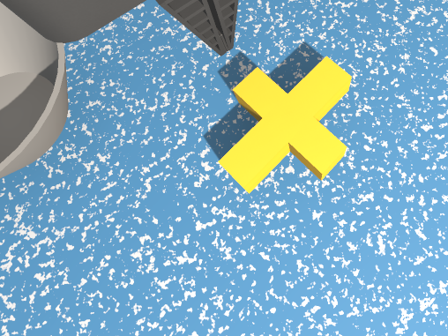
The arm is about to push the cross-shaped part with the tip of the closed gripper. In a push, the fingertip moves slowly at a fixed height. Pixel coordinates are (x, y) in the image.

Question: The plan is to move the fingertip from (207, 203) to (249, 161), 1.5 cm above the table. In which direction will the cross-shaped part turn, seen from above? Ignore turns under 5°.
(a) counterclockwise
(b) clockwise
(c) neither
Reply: c
